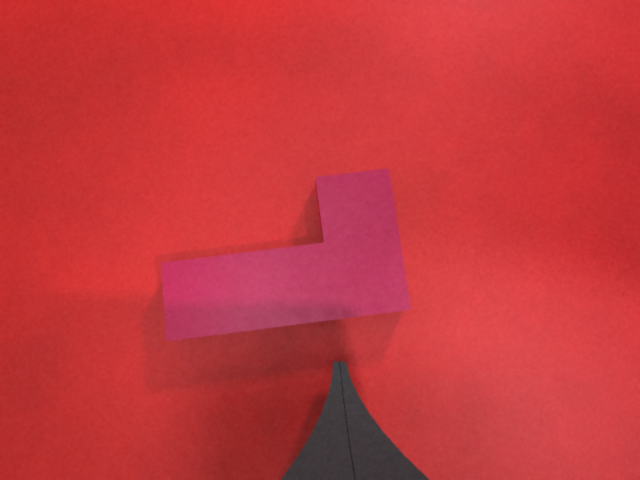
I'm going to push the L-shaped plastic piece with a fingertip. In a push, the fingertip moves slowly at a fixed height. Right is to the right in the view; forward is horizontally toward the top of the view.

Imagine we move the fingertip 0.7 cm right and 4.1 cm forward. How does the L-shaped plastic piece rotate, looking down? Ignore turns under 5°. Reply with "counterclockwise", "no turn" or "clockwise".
counterclockwise
